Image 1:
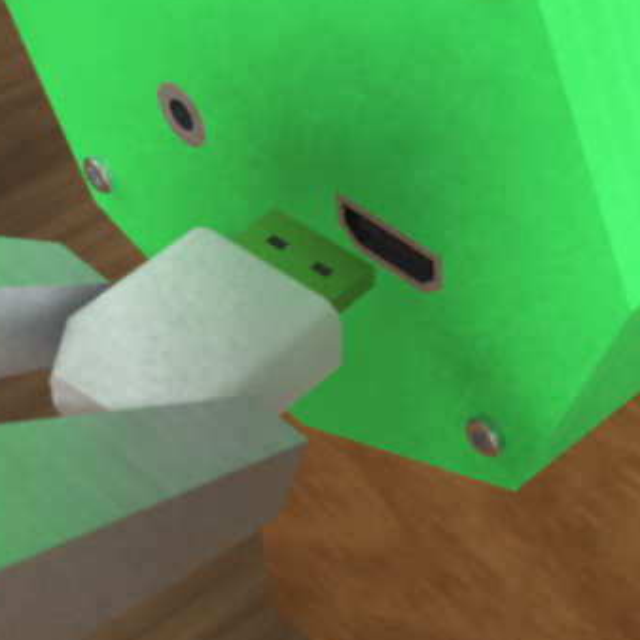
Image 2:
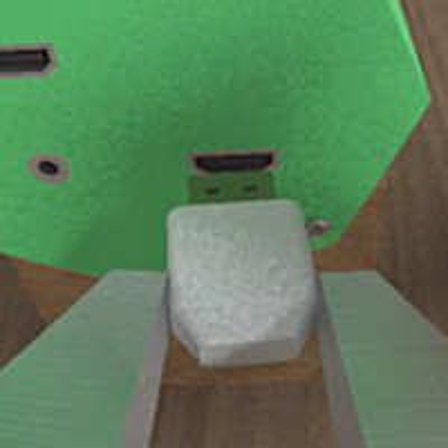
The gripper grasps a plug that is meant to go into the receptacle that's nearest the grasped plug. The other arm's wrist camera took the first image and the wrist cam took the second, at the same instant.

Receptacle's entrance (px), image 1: (389, 247)
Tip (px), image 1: (325, 251)
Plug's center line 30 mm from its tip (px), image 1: (125, 404)
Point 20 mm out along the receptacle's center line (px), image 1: (254, 339)
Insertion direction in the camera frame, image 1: [0.68, -0.55, 0.48]
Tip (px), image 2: (229, 181)
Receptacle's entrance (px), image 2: (233, 163)
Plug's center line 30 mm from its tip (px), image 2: (247, 332)
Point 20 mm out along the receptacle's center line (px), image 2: (232, 252)
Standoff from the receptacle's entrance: 8.9 mm
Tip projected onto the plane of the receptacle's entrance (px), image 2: (230, 144)
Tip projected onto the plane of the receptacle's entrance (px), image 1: (385, 212)
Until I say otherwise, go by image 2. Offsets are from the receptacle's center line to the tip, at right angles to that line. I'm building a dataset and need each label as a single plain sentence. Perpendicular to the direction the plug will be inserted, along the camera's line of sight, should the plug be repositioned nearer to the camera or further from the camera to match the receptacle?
It should be repositioned further from the camera.
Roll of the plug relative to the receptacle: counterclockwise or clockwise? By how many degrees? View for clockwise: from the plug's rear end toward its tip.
Clockwise, 4°
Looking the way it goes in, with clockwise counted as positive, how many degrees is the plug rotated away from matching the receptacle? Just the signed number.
+4
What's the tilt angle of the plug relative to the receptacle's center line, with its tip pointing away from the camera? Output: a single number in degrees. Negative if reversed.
3
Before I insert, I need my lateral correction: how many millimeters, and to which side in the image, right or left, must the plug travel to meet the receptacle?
0.7 mm, right
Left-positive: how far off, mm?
0.7 mm
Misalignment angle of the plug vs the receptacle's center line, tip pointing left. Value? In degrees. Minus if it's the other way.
6
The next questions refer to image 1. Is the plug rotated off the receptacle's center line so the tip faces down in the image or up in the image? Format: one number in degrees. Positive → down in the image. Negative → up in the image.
-3
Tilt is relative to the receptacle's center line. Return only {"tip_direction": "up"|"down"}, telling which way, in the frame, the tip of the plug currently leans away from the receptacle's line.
{"tip_direction": "up"}
